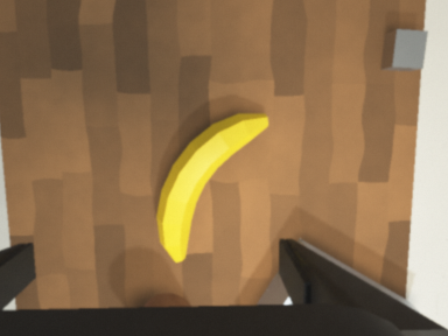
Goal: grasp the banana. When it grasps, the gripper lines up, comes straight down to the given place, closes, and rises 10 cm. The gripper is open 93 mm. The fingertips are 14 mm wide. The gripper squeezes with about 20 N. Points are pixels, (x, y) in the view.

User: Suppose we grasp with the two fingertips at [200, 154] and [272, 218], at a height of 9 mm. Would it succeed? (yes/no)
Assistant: no
